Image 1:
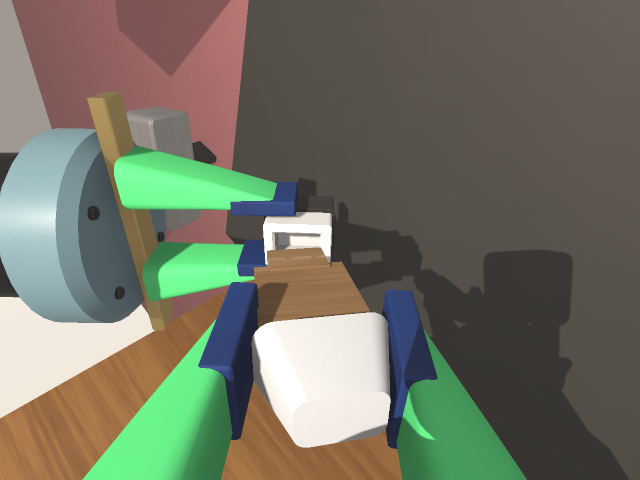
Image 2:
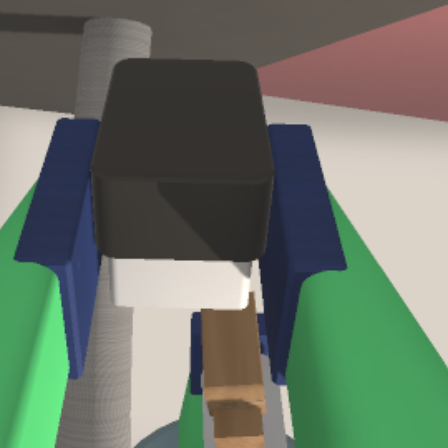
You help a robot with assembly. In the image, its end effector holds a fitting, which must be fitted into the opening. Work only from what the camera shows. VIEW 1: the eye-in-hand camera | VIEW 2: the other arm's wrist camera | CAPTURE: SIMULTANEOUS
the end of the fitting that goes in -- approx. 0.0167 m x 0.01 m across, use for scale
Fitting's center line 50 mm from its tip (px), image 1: (329, 378)
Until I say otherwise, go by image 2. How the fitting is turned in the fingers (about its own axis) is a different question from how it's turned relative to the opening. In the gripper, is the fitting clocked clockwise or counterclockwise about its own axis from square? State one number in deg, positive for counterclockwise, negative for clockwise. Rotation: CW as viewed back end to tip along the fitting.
0.9
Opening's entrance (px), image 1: (297, 246)
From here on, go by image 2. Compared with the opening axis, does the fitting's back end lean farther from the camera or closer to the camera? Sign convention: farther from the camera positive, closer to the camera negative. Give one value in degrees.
13.7
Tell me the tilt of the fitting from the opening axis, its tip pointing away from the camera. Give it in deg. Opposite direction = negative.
-13.7
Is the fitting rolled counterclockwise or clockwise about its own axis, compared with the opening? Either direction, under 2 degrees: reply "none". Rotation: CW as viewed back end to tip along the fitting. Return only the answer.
none
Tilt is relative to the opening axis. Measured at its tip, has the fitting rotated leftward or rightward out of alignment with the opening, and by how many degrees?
Leftward, 6.9°
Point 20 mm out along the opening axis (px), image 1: (292, 278)
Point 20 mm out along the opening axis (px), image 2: (178, 325)
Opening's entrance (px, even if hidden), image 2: (180, 239)
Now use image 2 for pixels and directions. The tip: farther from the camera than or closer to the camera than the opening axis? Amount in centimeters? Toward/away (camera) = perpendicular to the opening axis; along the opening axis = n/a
Farther, 0.17 cm
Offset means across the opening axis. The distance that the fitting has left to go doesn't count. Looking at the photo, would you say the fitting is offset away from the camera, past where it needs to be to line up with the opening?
Yes
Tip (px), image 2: (229, 336)
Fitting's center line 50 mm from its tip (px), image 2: (244, 431)
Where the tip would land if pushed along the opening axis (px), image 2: (238, 235)
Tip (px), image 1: (294, 262)
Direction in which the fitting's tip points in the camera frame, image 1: [-0.20, -0.38, 0.90]
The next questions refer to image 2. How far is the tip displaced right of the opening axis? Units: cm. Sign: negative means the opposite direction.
0.89
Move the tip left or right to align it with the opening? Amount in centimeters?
Left, 0.89 cm
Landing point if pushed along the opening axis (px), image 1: (300, 226)
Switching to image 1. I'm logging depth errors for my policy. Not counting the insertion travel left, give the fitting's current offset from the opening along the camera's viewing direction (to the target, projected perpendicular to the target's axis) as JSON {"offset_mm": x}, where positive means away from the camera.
{"offset_mm": -9.1}
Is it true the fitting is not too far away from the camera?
Yes
